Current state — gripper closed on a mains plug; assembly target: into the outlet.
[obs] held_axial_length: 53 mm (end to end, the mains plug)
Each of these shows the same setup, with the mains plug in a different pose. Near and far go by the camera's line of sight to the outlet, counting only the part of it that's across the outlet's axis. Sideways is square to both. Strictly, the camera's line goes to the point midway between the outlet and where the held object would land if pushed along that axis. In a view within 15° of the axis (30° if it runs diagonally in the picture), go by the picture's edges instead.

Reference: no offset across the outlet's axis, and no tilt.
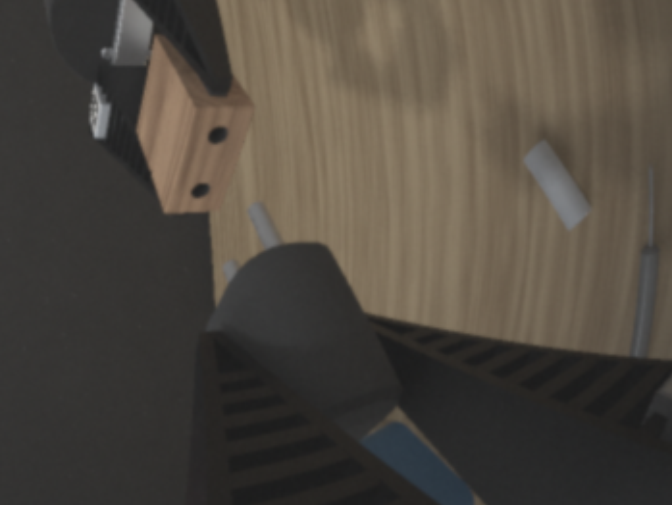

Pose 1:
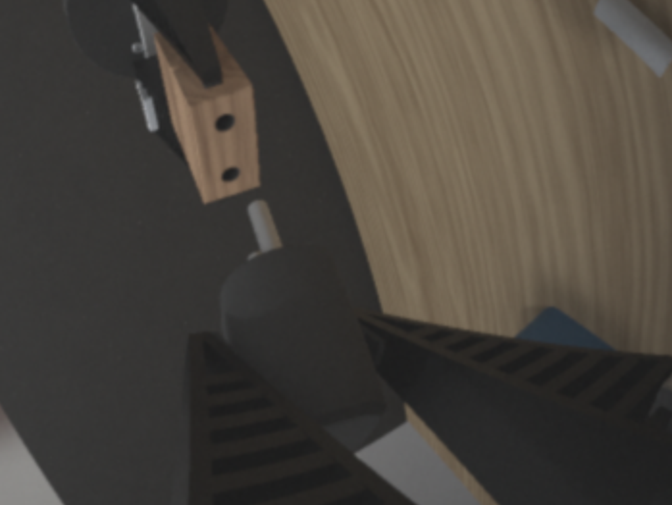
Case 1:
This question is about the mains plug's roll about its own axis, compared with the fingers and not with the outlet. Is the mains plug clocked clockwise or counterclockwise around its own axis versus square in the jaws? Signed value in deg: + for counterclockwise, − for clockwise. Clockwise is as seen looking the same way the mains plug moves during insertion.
20

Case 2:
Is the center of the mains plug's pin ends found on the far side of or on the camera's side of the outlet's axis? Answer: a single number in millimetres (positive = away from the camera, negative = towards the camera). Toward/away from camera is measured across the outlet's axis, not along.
0

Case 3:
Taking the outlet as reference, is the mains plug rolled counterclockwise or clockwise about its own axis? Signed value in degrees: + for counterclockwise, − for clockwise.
-1

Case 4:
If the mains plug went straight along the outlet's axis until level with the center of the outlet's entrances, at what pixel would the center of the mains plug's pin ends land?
(220, 154)

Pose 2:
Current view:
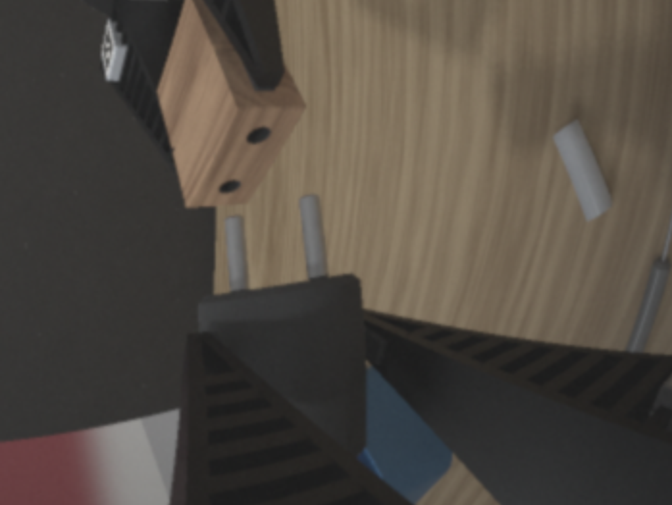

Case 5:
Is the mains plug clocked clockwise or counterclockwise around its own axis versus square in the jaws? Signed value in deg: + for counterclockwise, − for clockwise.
-29

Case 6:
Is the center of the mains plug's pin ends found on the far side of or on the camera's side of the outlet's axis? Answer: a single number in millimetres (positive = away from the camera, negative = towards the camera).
-3

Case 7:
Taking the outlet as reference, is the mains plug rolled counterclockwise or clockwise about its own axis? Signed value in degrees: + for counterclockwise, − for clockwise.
-29

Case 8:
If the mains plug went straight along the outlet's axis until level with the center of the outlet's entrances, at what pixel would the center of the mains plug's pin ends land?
(250, 151)

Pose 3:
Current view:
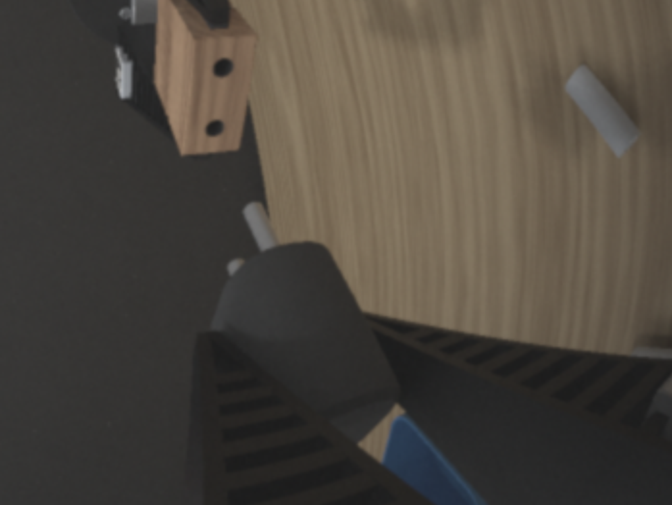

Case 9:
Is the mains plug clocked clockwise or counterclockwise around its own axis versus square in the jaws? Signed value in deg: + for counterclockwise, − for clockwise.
7

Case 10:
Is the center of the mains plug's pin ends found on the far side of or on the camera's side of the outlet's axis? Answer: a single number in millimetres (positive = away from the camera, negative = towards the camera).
13

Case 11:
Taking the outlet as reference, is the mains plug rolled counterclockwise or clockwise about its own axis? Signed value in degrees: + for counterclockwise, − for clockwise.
0

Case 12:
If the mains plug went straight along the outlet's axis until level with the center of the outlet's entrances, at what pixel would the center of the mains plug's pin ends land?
(206, 145)

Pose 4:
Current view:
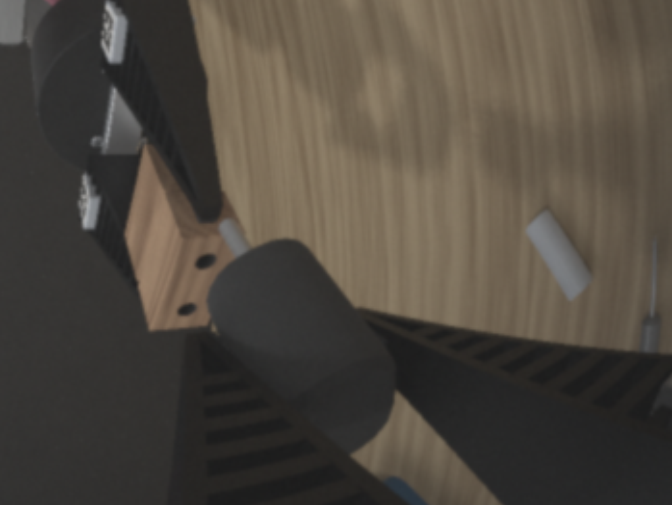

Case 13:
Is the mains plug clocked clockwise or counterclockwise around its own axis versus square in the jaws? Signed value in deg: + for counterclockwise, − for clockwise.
30

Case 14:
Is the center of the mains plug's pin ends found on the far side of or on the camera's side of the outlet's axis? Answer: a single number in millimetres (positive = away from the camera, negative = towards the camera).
-12

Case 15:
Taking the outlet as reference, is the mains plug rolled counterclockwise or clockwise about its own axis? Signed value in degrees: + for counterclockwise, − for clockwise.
30

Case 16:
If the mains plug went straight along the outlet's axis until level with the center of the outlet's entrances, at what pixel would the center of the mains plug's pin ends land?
(229, 238)

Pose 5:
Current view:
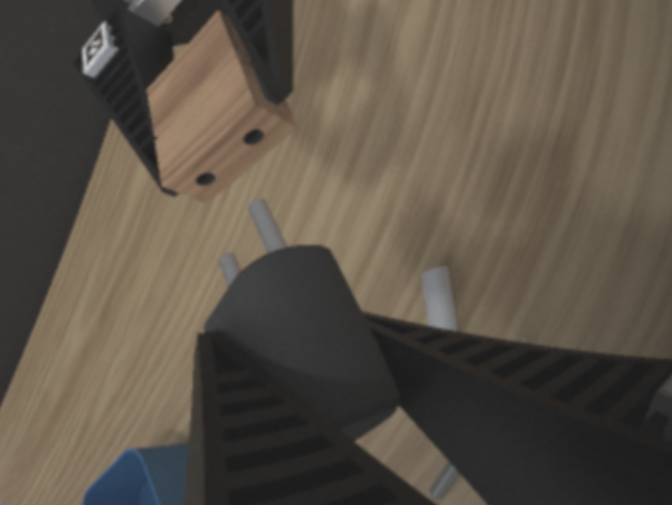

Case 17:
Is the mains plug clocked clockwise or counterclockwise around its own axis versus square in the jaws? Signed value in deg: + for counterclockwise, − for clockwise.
-2

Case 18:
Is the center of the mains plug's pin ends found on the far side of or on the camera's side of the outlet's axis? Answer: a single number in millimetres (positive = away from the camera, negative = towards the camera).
-5

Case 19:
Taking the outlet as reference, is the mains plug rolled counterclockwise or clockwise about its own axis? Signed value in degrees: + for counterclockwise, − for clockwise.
24

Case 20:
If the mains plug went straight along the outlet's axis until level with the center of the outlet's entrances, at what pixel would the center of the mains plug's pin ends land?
(220, 148)

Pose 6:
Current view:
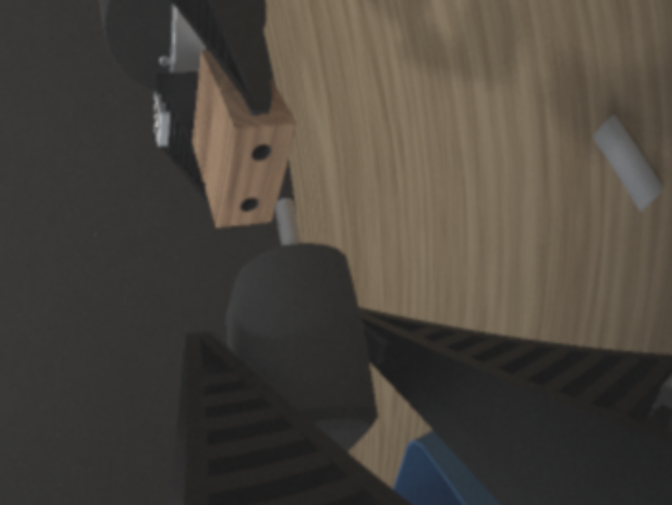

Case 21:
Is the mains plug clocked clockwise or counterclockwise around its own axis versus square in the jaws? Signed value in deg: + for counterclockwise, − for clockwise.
11

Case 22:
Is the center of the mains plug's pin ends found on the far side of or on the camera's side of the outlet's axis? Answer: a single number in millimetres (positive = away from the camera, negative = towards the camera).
-6

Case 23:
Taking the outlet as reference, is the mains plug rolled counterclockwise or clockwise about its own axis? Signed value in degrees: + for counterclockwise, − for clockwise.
2

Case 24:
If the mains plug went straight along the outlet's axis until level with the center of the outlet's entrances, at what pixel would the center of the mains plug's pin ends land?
(251, 165)

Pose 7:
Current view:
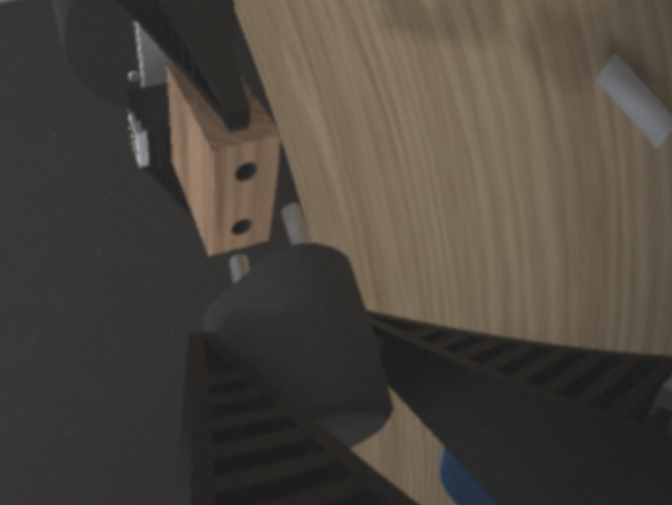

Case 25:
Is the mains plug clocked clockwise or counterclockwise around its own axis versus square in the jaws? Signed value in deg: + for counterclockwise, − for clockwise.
-22

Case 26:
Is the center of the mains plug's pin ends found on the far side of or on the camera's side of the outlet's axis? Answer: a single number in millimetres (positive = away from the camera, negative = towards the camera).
2

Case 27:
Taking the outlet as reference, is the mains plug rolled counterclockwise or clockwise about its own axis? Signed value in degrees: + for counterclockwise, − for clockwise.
-37

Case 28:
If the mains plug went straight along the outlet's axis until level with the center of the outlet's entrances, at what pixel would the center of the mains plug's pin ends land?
(248, 204)
